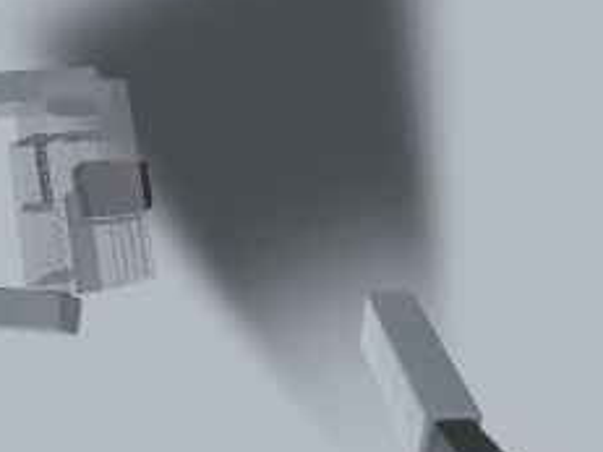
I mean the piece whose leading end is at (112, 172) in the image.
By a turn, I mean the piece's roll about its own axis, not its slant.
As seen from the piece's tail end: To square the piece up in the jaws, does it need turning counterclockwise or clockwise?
counterclockwise
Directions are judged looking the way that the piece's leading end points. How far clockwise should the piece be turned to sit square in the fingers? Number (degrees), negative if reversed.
-17
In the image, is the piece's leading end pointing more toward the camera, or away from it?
toward
